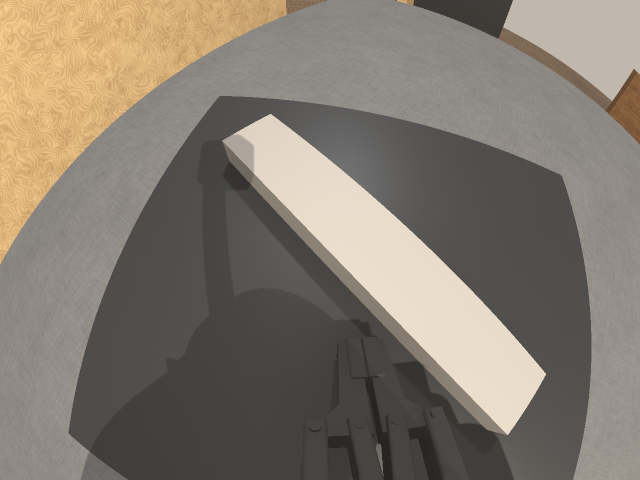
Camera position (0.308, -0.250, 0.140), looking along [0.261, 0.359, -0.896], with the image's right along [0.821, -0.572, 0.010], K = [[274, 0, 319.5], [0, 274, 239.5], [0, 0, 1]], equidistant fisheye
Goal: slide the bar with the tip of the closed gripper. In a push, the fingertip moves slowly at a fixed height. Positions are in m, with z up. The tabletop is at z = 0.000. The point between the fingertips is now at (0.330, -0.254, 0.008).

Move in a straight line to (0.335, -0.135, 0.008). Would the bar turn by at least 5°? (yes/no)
no

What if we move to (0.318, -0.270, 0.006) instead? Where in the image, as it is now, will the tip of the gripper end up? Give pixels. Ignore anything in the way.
(357, 387)

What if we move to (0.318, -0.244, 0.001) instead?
(327, 345)
